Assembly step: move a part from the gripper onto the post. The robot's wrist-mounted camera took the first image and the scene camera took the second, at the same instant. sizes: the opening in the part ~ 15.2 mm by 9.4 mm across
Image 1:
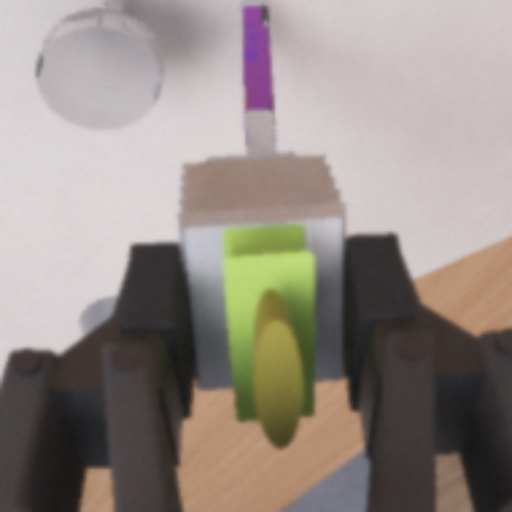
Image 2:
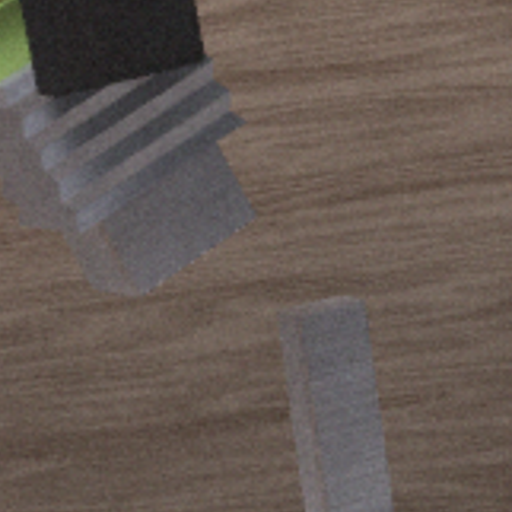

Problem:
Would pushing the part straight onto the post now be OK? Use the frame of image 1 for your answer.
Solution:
Not yet. Tilt the part's back end 3° left and 21° away from the camera, pivoting on its leading end. Move the part 2 mm right and 27 mm away from the camera. Then slide it straight on.
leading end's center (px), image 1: (254, 209)
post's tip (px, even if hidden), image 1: (264, 243)
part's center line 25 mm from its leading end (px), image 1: (261, 262)
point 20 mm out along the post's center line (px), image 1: (267, 304)
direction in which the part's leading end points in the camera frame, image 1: [-0.07, -0.43, 0.90]
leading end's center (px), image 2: (174, 253)
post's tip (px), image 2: (320, 305)
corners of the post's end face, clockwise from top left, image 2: (273, 311), (343, 294), (367, 300), (297, 317)
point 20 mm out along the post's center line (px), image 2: (305, 194)
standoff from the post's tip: 15 mm
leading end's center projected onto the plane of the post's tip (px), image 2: (187, 340)
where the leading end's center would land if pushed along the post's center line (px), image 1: (253, 163)
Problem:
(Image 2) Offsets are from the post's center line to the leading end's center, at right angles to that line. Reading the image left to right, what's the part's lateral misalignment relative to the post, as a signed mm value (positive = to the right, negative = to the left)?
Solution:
-23 mm
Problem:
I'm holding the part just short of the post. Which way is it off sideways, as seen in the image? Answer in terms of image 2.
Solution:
Left.
